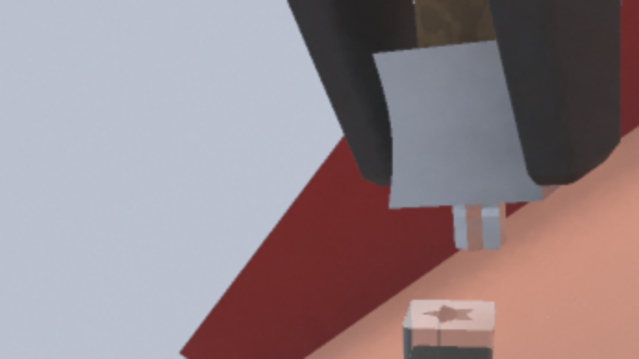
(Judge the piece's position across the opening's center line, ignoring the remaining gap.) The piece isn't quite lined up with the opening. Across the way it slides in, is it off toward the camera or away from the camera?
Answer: toward
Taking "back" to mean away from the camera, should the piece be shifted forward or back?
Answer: back
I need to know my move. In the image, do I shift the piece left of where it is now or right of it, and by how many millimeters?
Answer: Left of it, 3.9 mm
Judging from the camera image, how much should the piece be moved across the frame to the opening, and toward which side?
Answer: 3.9 mm toward the left
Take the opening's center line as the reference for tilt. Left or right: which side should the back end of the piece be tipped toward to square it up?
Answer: Right
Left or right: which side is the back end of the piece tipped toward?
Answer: Left
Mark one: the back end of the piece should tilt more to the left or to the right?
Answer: right
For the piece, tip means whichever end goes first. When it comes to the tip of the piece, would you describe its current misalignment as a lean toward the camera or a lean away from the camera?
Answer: Toward
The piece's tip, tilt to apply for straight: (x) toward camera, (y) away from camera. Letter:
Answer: y
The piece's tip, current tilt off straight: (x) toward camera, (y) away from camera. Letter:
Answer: x
